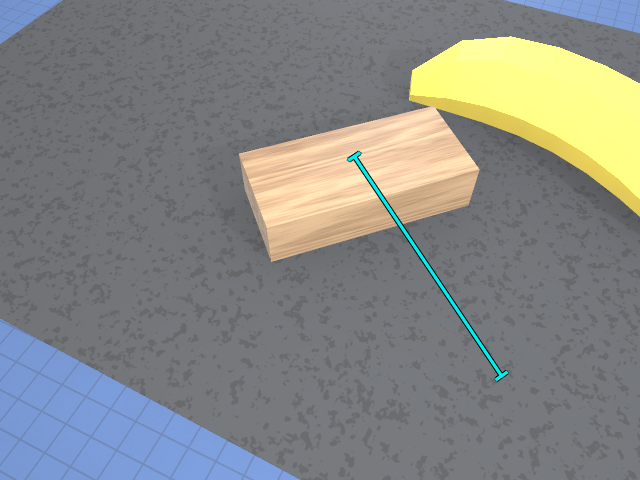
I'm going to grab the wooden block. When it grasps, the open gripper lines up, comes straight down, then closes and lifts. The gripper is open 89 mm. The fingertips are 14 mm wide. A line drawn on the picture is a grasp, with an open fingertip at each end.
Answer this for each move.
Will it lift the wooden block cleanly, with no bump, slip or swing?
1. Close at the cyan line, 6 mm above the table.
No.
